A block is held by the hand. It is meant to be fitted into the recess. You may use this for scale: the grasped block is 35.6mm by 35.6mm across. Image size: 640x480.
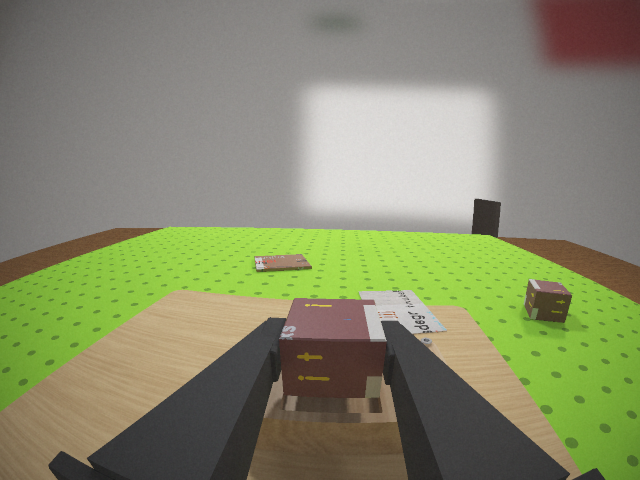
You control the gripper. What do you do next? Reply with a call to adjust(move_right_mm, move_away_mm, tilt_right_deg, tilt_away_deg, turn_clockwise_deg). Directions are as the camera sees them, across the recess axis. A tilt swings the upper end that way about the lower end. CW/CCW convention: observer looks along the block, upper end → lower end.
adjust(0.0, 0.1, 0, 0, 0)
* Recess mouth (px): (331, 381)
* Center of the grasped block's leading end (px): (332, 371)
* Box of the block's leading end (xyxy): [285, 348, 377, 397]
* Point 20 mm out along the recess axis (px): (333, 343)
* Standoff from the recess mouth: 6 mm
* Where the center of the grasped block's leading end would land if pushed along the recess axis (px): (331, 381)
